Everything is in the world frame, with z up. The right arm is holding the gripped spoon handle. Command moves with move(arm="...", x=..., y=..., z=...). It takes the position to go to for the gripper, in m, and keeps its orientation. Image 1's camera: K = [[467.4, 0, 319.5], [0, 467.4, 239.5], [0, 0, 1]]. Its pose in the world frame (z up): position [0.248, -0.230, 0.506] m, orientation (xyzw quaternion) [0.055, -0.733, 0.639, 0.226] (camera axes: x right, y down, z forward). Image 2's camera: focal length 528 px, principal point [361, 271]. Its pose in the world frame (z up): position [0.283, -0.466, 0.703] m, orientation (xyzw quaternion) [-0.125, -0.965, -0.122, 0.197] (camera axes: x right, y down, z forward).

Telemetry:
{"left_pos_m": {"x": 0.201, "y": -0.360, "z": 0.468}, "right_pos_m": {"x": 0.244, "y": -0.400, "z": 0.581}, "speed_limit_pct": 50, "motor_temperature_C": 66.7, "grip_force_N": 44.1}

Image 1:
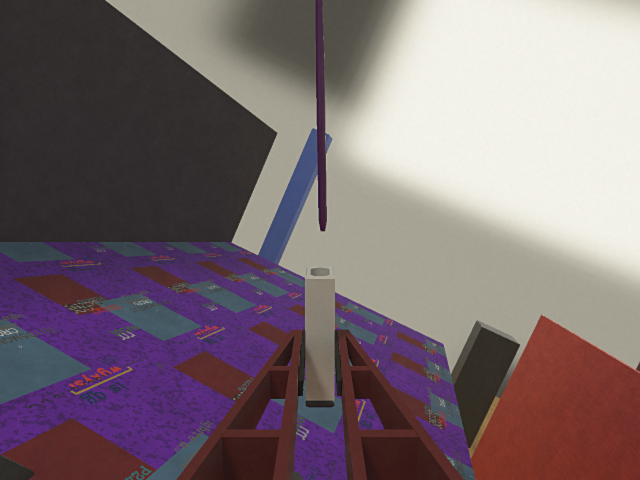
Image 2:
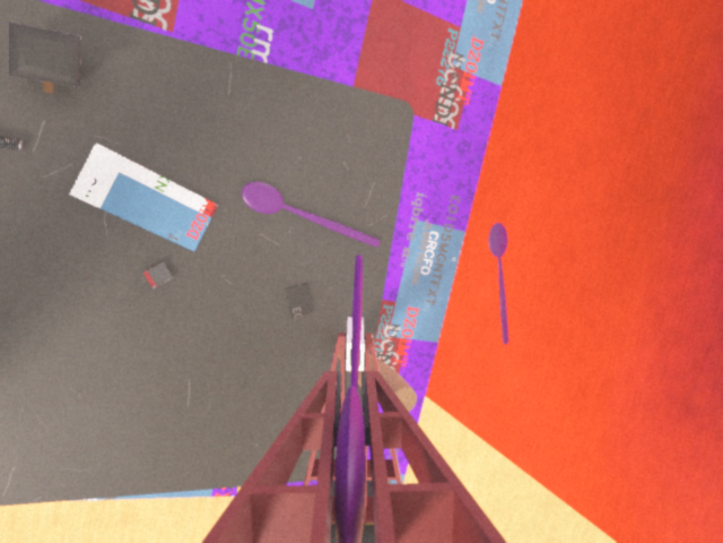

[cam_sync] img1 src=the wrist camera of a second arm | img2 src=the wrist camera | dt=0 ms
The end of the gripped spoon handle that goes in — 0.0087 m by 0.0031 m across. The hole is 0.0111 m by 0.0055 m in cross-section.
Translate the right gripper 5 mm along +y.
move(arm="right", x=0.244, y=-0.395, z=0.581)
